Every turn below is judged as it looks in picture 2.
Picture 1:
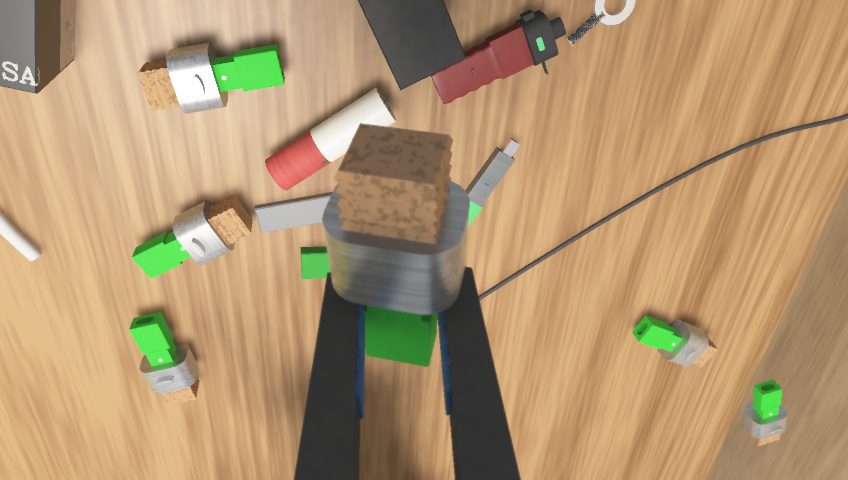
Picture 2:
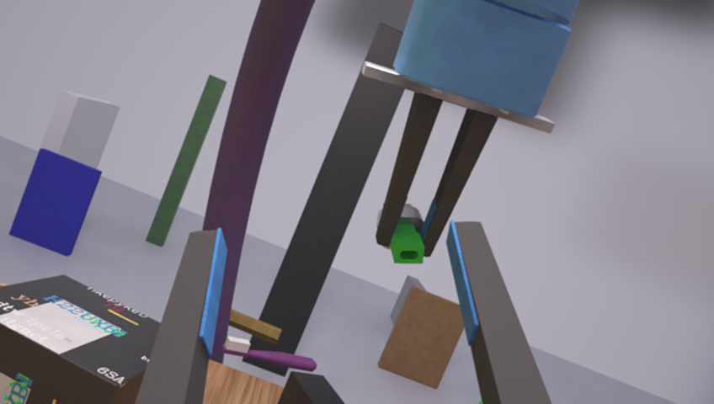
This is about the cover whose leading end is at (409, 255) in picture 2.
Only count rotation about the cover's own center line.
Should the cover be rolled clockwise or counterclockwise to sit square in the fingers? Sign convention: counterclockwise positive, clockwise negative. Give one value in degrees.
-15
